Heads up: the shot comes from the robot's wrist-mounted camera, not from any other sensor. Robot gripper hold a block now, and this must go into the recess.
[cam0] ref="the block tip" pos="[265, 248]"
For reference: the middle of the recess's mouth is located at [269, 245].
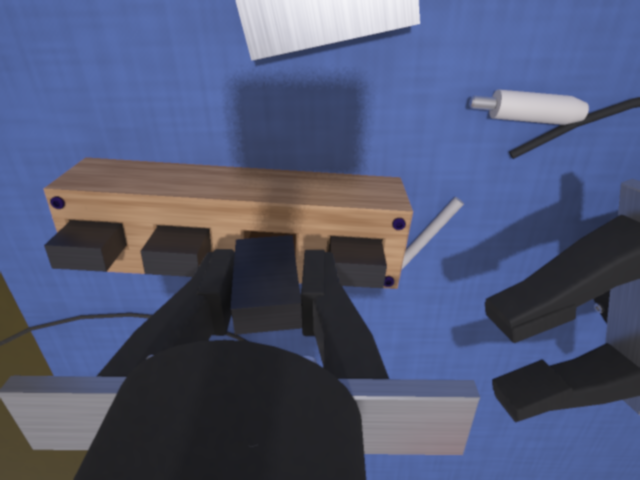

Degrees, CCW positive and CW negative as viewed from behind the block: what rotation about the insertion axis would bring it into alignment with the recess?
-4°

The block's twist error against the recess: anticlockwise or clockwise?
The twist error is anticlockwise.

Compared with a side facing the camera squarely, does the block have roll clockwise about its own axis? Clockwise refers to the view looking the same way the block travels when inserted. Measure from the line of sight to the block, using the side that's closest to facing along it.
no

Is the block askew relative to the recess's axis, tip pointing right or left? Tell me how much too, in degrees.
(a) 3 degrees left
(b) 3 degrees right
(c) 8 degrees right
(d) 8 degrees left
d

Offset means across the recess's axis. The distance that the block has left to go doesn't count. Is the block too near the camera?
Yes

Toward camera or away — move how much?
7.7 mm away from the camera.

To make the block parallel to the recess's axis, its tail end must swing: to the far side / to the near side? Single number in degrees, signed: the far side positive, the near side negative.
0

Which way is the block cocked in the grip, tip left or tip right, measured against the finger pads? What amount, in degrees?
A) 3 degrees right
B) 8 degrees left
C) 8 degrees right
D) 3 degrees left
B
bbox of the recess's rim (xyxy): [242, 231, 296, 258]
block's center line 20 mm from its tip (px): [266, 279]
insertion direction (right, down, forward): [0.02, -0.53, 0.85]
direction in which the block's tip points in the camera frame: [-0.12, -0.56, 0.82]
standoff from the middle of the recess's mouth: 15.2 mm
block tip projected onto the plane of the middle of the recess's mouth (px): [269, 230]
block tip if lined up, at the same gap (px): [265, 264]
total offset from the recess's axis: 7.9 mm
